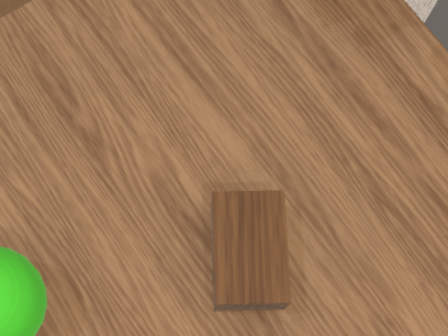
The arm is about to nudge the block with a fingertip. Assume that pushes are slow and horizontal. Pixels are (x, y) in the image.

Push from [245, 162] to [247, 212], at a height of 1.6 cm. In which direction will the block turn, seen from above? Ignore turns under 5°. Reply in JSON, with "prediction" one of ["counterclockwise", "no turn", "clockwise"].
{"prediction": "no turn"}
